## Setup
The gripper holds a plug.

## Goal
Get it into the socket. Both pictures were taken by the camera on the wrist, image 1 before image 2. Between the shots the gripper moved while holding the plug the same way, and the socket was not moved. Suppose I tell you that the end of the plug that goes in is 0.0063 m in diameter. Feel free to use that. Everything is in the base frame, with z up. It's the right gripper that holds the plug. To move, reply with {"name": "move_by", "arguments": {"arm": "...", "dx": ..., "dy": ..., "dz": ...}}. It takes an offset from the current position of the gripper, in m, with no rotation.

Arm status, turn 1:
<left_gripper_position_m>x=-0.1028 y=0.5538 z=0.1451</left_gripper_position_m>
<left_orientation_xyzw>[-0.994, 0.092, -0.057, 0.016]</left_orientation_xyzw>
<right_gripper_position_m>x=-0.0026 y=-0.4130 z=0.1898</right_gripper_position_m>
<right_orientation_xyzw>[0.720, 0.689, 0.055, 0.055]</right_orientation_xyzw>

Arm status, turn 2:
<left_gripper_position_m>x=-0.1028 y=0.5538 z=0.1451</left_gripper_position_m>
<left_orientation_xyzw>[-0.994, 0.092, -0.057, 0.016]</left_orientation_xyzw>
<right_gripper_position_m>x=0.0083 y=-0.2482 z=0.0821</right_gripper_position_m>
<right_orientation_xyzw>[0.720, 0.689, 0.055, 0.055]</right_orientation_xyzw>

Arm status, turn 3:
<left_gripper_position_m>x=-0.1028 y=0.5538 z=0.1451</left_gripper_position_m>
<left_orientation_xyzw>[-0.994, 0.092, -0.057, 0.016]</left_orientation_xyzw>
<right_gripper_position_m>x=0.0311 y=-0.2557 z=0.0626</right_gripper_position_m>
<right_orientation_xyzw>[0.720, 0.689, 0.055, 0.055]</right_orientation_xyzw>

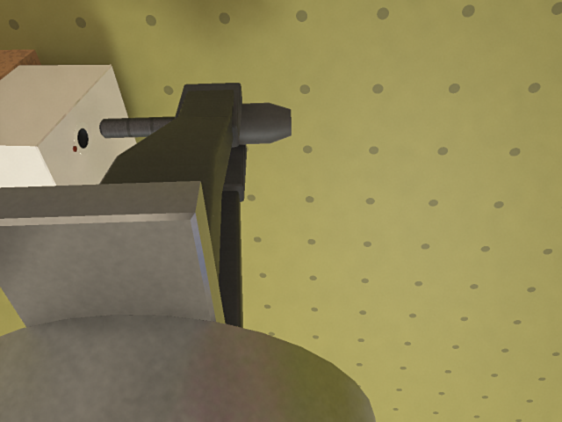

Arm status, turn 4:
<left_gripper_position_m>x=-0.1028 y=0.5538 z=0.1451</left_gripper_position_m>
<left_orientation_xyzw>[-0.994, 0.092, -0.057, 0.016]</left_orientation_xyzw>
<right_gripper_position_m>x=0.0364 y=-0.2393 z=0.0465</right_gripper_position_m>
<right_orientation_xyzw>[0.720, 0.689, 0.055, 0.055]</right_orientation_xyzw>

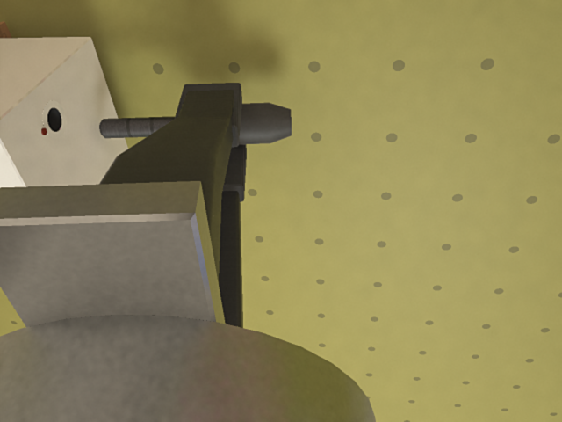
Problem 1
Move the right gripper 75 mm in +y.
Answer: {"name": "move_by", "arguments": {"arm": "right", "dx": 0.0000, "dy": 0.0750, "dz": 0.0000}}
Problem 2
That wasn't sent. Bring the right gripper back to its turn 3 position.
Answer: {"name": "move_by", "arguments": {"arm": "right", "dx": -0.0053, "dy": -0.0164, "dz": 0.0161}}
